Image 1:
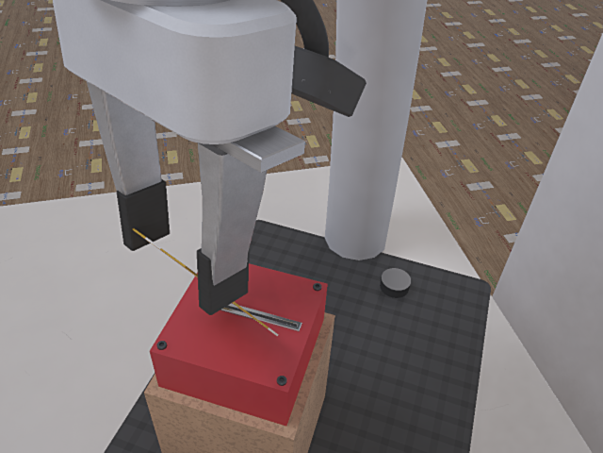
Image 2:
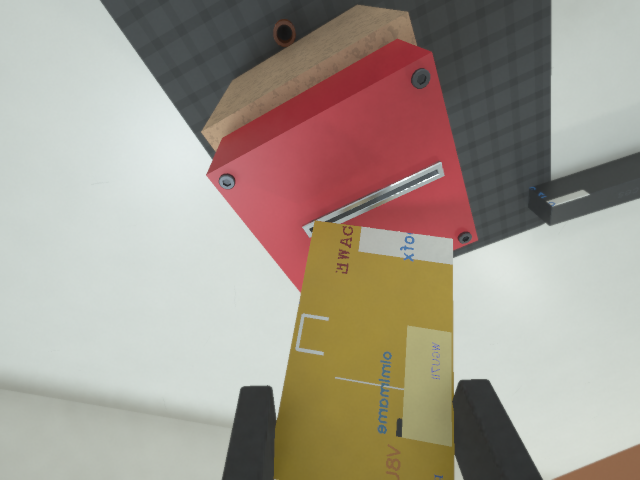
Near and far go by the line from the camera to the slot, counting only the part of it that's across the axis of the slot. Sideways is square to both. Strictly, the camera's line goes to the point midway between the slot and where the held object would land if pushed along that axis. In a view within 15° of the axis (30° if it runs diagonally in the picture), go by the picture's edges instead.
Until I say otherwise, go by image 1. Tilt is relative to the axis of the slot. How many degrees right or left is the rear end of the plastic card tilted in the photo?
31° left.
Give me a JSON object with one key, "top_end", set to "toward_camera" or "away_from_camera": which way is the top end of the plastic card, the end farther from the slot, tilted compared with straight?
{"top_end": "toward_camera"}
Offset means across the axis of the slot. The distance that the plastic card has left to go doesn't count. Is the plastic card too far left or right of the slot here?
left
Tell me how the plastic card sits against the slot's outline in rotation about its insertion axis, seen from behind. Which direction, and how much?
Clockwise, 27 degrees
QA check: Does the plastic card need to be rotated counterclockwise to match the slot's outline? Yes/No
Yes
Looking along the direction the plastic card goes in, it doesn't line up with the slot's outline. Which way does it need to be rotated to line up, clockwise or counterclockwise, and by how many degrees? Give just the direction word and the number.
counterclockwise 27
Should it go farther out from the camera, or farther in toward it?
Farther out from the camera, 7.3 mm.
